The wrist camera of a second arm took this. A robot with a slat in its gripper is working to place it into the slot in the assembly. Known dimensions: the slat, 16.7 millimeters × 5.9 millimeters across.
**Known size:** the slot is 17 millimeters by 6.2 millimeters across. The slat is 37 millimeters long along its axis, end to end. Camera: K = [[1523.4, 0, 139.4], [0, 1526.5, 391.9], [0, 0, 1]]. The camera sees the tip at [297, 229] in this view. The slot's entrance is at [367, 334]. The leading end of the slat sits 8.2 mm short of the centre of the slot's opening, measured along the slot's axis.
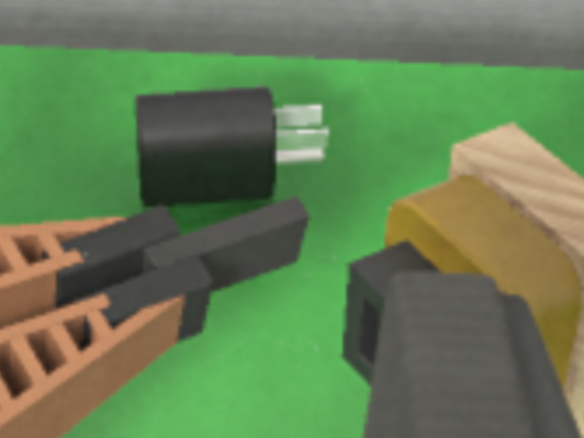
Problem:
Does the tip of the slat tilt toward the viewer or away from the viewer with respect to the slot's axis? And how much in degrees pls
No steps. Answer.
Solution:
2° toward
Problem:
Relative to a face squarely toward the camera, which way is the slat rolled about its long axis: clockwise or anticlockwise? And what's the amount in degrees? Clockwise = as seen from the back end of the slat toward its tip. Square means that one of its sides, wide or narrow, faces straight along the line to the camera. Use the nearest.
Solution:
32° anticlockwise
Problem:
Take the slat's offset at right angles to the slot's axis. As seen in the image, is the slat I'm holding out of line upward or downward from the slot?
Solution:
upward
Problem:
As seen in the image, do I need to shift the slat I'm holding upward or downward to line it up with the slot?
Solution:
downward
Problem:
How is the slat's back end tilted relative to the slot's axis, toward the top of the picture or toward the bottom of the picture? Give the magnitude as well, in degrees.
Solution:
2° up
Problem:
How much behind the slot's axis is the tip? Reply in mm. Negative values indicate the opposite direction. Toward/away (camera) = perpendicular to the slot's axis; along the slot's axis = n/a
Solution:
-3.9
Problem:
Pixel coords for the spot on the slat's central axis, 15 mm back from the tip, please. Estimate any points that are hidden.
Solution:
[237, 250]
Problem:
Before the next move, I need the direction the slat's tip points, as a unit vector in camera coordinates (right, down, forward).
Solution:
[0.90, -0.34, 0.28]
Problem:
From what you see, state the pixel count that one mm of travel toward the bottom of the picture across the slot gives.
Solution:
4.4
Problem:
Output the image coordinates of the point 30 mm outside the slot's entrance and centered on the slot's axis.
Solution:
[253, 382]
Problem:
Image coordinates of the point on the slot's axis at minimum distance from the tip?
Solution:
[336, 347]
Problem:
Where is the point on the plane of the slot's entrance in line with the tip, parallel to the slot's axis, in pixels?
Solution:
[329, 217]
